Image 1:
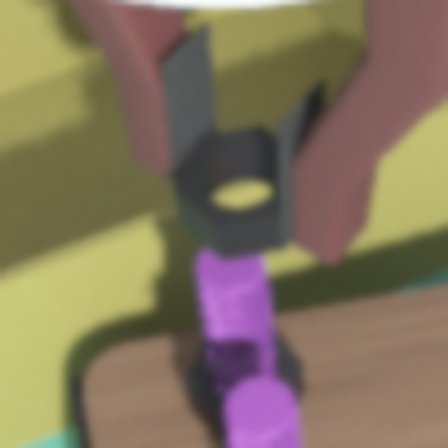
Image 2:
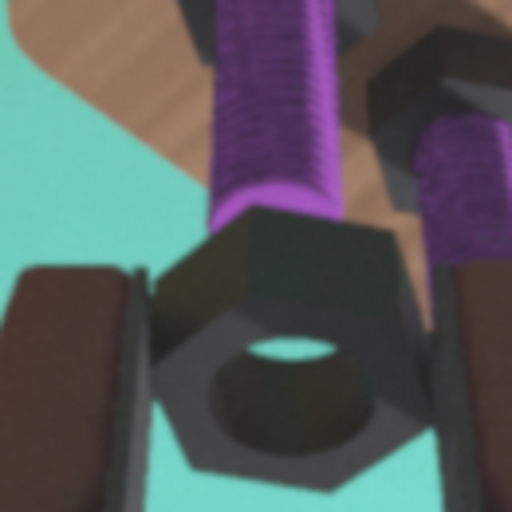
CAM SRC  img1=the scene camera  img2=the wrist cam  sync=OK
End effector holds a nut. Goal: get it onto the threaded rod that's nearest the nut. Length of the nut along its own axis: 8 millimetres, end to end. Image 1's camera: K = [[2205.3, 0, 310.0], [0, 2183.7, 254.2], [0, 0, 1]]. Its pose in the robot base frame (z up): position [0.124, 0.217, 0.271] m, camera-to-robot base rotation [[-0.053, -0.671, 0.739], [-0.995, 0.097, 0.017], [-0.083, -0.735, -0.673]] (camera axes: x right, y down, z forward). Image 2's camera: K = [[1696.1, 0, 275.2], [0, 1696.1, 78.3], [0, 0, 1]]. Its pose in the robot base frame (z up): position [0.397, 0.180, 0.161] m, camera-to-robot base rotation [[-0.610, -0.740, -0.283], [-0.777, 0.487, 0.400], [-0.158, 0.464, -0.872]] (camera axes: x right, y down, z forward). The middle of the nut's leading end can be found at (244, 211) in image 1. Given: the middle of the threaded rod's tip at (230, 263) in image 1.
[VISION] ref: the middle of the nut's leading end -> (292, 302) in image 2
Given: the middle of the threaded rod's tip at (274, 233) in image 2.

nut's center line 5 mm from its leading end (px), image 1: (241, 190)
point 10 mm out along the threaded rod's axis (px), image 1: (224, 223)
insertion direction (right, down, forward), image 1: [0.04, 0.57, 0.82]
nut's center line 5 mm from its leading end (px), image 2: (291, 358)
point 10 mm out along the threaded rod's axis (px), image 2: (274, 335)
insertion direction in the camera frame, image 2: [0.00, -0.60, 0.80]
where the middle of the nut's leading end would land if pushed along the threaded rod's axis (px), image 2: (291, 201)
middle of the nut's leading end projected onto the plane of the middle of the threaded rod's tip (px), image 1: (249, 252)
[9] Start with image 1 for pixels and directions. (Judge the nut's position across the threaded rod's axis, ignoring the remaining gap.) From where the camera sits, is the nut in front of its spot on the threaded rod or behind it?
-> behind
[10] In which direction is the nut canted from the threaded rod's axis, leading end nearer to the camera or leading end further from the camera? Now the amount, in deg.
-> 0°
